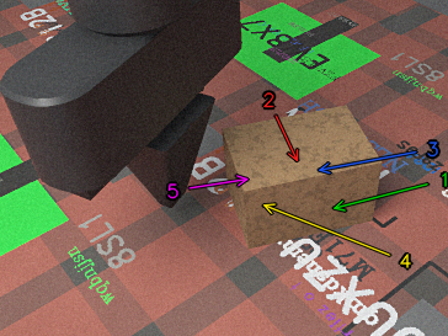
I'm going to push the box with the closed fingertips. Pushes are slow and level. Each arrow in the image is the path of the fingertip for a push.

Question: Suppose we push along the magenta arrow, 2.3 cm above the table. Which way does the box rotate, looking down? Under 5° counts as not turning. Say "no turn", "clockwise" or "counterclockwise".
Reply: no turn
